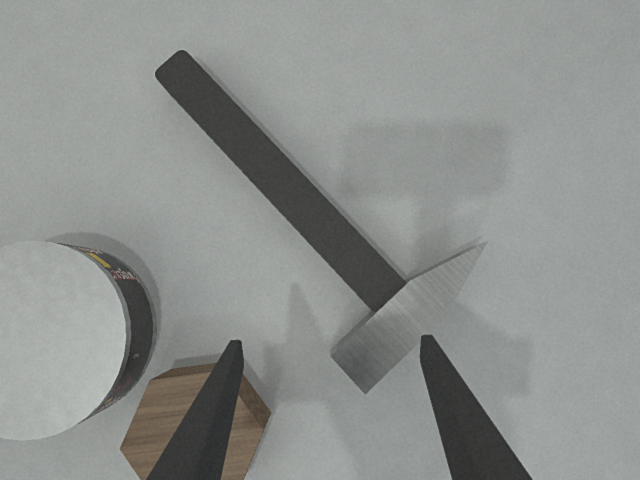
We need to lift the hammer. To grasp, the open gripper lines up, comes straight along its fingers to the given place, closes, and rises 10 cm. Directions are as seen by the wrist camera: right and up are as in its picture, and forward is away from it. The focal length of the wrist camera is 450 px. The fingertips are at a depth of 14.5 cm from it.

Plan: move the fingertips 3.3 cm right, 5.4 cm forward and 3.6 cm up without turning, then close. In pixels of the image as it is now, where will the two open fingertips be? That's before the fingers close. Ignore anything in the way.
[338, 239] and [468, 235]

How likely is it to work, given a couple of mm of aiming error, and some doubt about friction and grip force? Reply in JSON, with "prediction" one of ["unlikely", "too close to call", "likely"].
{"prediction": "unlikely"}

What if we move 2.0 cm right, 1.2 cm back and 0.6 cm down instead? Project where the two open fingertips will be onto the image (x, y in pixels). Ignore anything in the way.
[304, 382] and [497, 377]

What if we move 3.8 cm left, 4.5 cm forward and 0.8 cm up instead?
[171, 307] and [306, 303]

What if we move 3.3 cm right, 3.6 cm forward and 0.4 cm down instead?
[339, 340] and [481, 336]

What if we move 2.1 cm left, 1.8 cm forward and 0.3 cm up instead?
[193, 329] and [351, 325]
